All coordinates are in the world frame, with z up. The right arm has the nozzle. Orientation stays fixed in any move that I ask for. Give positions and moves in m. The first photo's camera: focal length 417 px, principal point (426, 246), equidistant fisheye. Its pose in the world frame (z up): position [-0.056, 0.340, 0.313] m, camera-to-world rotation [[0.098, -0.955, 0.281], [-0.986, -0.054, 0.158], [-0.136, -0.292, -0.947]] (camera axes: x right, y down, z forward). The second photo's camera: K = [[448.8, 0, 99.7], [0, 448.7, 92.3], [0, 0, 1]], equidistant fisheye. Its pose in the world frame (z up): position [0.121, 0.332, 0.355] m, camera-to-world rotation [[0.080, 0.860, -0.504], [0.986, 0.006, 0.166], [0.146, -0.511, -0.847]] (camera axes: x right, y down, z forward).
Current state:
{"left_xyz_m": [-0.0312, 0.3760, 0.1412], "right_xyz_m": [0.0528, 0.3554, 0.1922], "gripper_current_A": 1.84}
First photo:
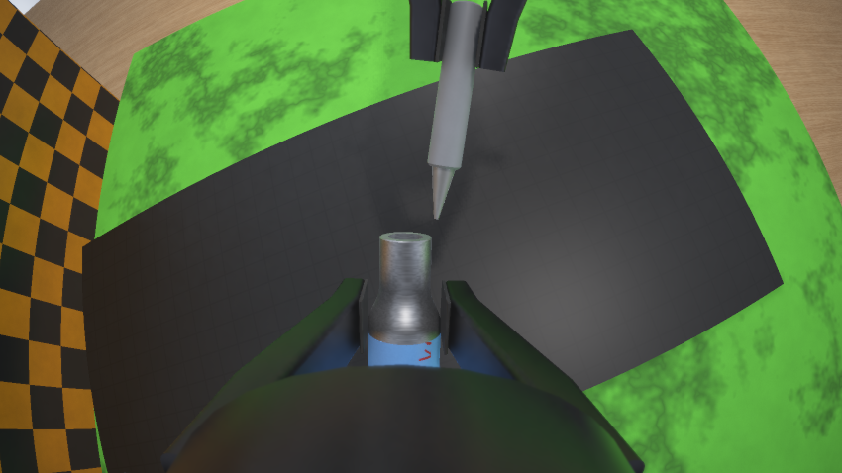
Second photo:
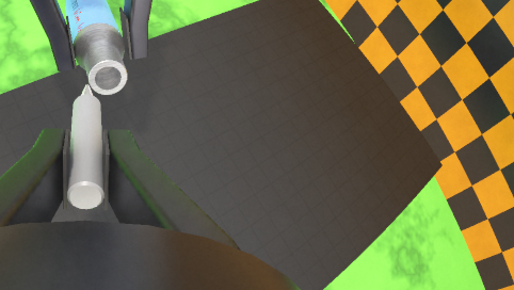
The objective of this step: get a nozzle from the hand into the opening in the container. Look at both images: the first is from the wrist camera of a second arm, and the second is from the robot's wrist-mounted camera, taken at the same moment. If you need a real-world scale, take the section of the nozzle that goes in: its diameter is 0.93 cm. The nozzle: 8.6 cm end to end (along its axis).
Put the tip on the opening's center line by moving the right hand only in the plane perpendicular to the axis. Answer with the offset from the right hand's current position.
[-0.0001, 0.0120, 0.0004]
